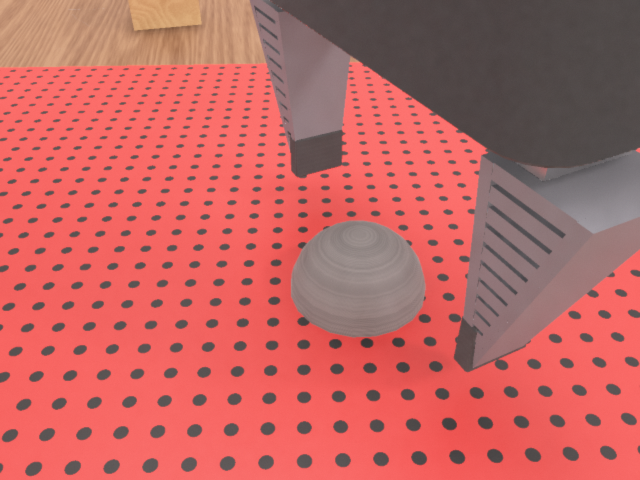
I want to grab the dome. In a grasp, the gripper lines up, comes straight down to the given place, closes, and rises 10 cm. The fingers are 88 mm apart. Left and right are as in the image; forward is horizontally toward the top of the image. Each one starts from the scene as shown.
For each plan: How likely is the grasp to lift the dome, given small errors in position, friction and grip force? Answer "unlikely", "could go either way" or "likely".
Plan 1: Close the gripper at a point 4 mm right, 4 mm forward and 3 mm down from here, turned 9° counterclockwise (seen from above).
could go either way
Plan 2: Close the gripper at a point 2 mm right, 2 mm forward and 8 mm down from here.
likely
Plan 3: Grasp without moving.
unlikely
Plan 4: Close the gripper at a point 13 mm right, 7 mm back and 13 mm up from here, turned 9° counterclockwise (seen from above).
unlikely
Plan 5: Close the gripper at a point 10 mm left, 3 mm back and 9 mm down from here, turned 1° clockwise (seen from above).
likely
